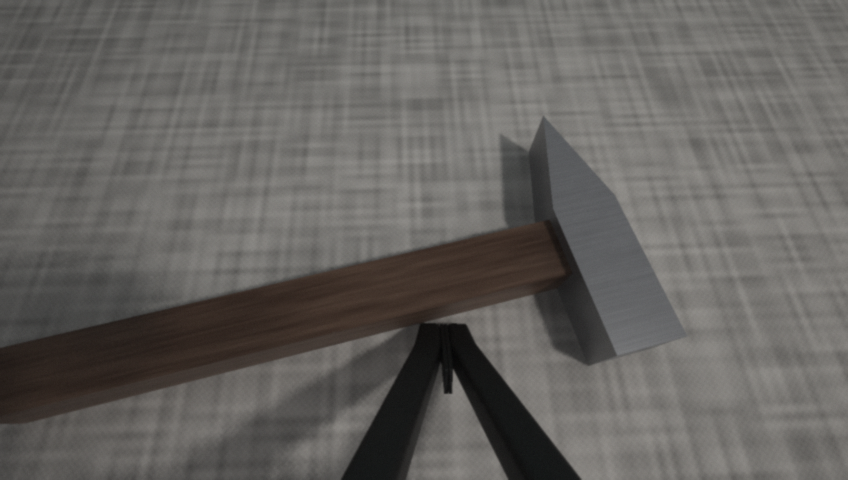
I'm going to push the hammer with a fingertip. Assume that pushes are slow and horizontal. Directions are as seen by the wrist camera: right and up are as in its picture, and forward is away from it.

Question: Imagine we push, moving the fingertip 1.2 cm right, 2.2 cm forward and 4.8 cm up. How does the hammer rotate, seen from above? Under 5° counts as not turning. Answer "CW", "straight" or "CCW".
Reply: CW
